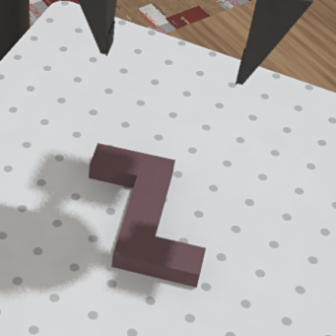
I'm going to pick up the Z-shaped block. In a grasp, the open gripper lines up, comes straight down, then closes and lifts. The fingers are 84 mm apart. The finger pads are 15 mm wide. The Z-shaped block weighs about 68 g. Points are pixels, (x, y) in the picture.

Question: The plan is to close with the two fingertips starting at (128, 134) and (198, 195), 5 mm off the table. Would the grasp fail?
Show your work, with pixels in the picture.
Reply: Way in: clear.
The fingers overlap it by 11 mm from their tips.
They meet a corner or a slope.
That's too steep for friction to hold.
Answer: Yes
